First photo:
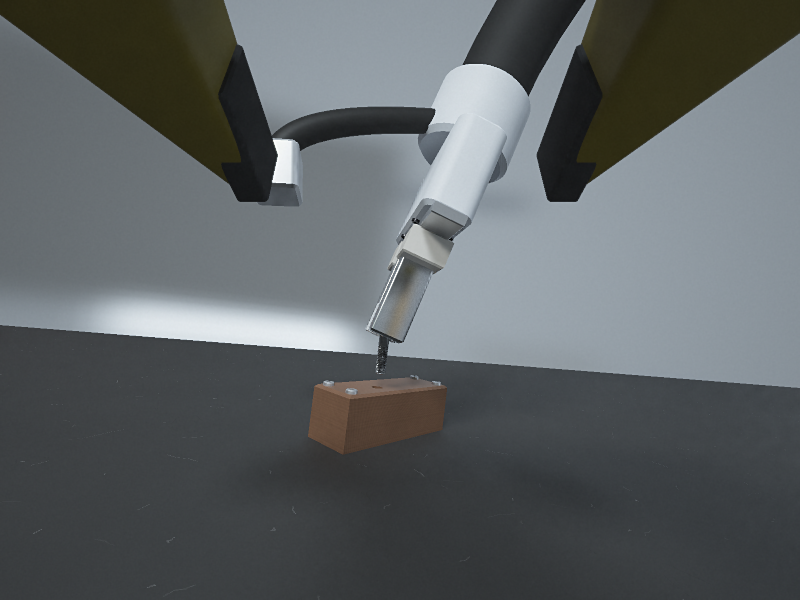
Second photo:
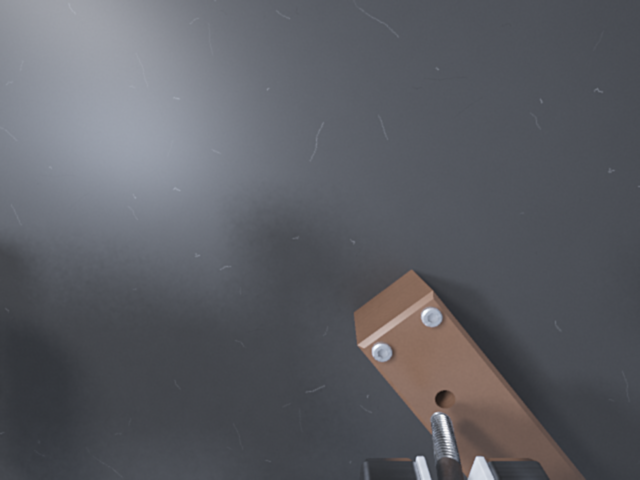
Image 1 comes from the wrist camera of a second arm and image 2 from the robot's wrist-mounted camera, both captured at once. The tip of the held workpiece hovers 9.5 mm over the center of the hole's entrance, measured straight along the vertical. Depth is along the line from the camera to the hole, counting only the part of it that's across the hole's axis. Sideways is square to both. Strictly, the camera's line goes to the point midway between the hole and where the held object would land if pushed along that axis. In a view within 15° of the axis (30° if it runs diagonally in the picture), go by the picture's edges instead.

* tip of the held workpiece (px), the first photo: (380, 372)
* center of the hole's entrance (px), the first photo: (377, 387)
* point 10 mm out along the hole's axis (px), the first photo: (379, 370)
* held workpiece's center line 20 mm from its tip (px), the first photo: (384, 339)
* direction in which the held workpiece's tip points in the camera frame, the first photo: [-0.12, 0.97, 0.19]
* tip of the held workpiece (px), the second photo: (441, 421)
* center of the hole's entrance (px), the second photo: (445, 399)
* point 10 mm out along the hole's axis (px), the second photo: (457, 422)
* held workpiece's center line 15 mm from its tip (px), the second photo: (448, 463)
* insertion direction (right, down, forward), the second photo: [0.09, -0.12, 0.99]
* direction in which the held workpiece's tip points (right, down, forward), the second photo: [0.29, -0.08, 0.95]
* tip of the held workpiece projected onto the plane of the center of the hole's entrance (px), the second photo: (431, 399)
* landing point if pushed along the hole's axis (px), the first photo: (378, 389)
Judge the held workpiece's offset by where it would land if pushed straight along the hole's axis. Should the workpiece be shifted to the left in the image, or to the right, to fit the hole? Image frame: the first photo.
It should be shifted to the left.
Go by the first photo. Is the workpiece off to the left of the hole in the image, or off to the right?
It's off to the right.
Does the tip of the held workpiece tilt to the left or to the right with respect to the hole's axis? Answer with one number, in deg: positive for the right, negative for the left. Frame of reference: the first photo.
+0.5
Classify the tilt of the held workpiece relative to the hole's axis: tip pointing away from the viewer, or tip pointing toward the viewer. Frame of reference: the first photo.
away
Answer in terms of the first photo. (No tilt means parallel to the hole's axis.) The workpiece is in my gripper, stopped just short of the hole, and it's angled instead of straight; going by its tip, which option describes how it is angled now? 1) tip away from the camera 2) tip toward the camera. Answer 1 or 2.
1
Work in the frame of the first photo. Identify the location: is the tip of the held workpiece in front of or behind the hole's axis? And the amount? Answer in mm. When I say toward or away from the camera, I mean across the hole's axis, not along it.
in front, 4 mm
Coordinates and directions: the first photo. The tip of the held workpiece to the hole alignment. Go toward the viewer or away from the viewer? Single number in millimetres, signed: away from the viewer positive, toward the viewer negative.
+4
